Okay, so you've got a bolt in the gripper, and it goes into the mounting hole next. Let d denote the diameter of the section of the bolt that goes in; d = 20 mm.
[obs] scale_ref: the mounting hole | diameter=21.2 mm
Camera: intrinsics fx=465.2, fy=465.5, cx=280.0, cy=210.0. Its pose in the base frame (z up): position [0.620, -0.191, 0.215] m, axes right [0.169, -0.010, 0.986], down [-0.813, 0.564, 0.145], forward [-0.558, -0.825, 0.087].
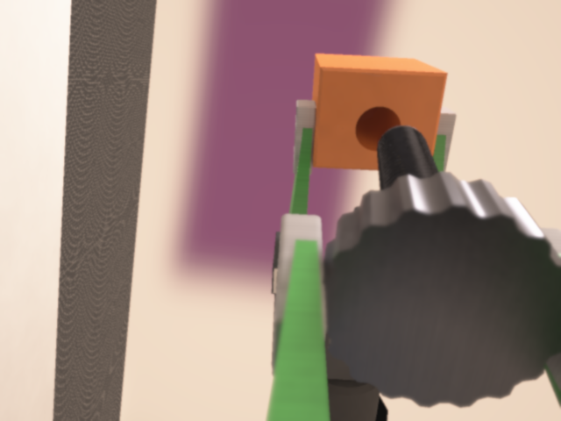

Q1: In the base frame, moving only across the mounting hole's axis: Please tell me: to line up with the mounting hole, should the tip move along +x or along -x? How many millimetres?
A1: -x, 0.4 mm

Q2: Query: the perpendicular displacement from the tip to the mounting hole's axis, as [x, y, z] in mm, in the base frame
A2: [-0.4, -0.2, -4.7]

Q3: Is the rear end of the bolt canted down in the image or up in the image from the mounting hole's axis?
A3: Down

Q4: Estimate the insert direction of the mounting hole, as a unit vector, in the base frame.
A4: [-0.18, -0.98, 0.06]

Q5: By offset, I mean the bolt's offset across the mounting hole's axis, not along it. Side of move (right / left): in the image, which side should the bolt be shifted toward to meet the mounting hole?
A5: Left

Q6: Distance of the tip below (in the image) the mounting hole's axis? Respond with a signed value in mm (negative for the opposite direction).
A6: 0.4

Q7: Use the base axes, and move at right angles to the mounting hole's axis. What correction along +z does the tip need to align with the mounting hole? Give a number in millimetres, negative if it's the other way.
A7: -4.7
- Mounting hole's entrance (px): (378, 129)
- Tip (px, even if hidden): (401, 148)
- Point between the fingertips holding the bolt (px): (413, 248)
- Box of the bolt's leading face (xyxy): [378, 126, 424, 169]
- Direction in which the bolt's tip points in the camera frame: [0.16, -0.42, 0.89]
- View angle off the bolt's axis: 18 degrees
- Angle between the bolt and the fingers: 11 degrees
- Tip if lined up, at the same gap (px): (389, 147)
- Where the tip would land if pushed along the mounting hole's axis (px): (388, 130)
